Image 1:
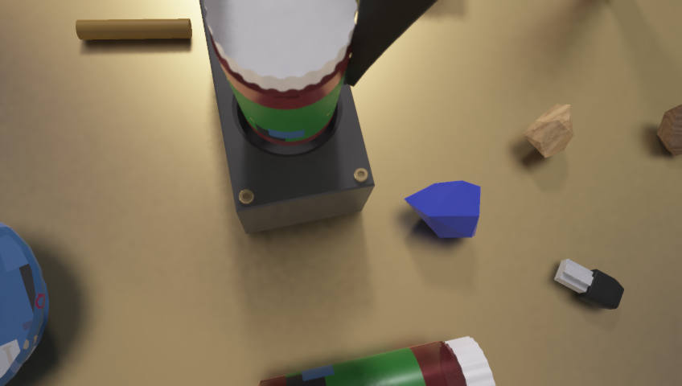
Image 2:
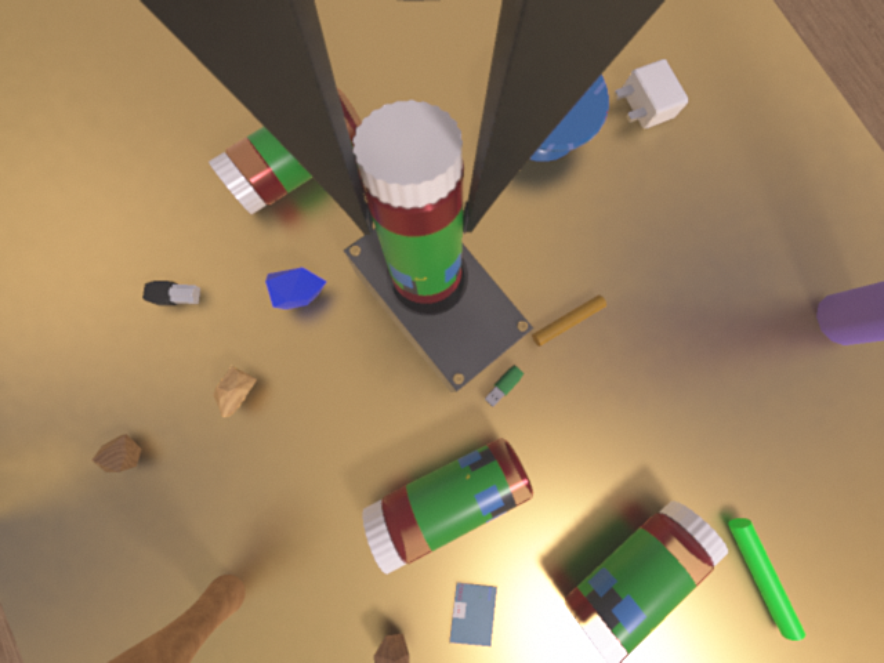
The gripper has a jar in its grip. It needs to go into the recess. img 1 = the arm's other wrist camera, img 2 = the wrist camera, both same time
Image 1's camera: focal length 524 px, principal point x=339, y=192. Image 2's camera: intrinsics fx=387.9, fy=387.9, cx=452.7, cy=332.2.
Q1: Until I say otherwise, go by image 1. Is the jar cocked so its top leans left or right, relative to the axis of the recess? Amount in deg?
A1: Left, 1 deg
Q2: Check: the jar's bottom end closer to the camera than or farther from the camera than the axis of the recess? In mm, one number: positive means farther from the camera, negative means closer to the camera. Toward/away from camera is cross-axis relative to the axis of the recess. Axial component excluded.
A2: -0.3
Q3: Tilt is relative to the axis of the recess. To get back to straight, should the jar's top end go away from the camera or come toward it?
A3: Away
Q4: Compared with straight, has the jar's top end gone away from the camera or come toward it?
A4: Toward
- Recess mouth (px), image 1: x=287, y=105
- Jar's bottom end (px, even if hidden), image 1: x=288, y=100
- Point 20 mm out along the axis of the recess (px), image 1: x=287, y=84
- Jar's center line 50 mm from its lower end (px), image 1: x=286, y=65
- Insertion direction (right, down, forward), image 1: [-0.08, 0.27, 0.96]
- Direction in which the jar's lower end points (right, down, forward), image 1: [-0.08, 0.08, 0.99]
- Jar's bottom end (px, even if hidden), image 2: x=426, y=273
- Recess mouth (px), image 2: x=427, y=275
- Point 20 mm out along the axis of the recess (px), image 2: x=428, y=265
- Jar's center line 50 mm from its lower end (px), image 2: x=419, y=223
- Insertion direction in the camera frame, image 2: [-0.08, 0.16, 0.98]
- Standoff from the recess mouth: 5.3 mm
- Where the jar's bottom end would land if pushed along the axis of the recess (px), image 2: x=426, y=275
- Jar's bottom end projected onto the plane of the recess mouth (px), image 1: x=289, y=105
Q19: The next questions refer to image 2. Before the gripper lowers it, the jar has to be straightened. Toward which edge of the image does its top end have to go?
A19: Right
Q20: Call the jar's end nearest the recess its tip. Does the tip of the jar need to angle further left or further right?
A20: Further left
